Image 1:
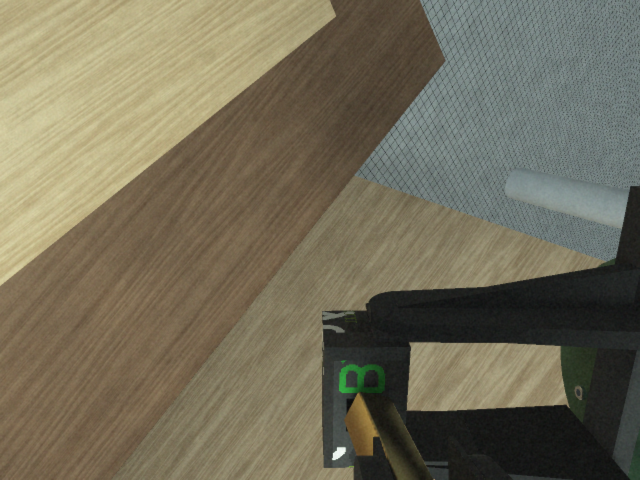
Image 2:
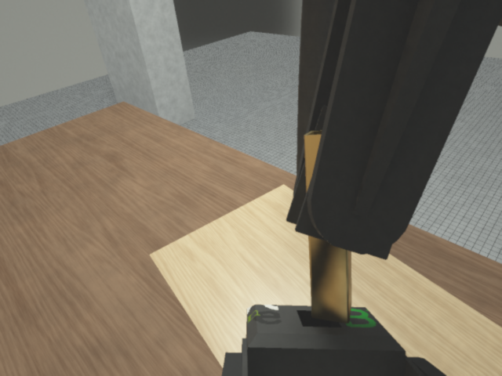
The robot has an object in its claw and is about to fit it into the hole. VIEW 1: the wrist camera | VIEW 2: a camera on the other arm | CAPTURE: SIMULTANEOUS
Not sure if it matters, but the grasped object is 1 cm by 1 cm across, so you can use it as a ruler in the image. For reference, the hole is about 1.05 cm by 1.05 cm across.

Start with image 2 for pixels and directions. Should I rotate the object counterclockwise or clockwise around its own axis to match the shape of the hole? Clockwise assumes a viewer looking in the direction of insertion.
counterclockwise

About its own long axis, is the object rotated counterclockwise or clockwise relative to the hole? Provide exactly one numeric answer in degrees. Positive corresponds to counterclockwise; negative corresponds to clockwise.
-22

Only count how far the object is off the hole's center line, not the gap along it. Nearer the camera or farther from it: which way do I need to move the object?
Nearer the camera.

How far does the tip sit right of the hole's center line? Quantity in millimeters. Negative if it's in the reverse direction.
+4

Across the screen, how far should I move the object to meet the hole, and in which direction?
4 mm to the left

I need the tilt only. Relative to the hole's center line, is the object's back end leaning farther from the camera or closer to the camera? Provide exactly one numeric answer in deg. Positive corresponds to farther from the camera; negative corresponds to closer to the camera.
-13

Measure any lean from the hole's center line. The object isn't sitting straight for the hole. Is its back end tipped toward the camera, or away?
Toward

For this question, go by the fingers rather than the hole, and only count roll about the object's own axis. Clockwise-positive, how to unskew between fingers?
-23°

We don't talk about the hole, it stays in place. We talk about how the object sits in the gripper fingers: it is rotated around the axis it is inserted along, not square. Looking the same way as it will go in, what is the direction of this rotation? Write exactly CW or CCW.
CW

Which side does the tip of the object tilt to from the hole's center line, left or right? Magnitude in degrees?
right, 3°

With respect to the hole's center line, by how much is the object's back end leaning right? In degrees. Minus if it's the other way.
-3
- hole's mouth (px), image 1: [365, 415]
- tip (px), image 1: [367, 409]
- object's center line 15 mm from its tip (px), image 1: [388, 458]
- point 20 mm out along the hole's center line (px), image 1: [376, 475]
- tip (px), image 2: [332, 309]
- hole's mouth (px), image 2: [317, 318]
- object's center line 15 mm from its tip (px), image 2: [330, 261]
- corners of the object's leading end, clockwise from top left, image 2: [317, 297], [351, 301], [349, 323], [311, 317]
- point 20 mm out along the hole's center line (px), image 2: [320, 248]
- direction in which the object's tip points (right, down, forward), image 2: [0.08, 0.97, 0.24]
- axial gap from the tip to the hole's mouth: 3 mm
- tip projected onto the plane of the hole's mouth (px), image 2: [331, 318]
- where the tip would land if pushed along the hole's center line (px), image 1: [366, 402]

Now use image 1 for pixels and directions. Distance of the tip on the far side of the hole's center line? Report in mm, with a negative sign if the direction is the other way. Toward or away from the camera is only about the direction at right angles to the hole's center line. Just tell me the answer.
-4
